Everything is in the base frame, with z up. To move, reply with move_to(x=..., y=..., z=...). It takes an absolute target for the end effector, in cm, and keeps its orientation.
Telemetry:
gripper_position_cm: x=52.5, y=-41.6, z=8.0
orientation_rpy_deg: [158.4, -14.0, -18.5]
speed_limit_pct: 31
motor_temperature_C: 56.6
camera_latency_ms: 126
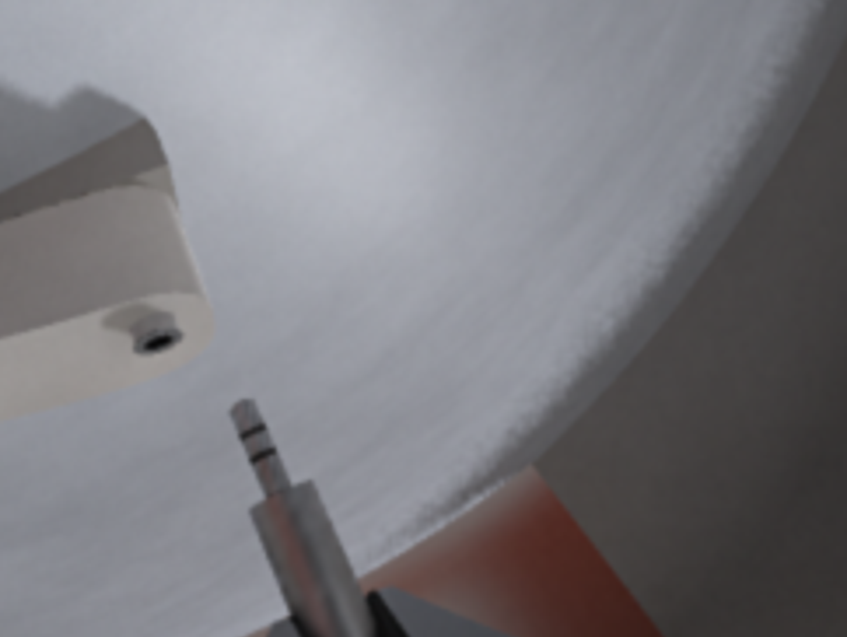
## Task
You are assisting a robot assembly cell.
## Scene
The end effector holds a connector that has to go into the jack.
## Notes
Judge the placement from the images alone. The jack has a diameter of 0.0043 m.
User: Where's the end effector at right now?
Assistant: x=52.5, y=-41.6, z=8.0
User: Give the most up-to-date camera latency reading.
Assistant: 126 ms
